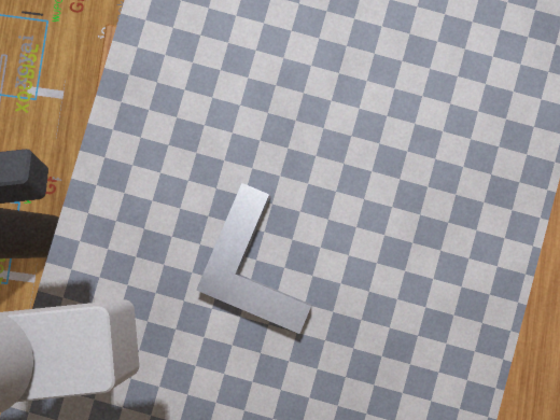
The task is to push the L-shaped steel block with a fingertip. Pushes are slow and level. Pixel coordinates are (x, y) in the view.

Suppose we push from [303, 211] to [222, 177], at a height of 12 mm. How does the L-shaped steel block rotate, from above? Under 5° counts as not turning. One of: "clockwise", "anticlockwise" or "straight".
anticlockwise
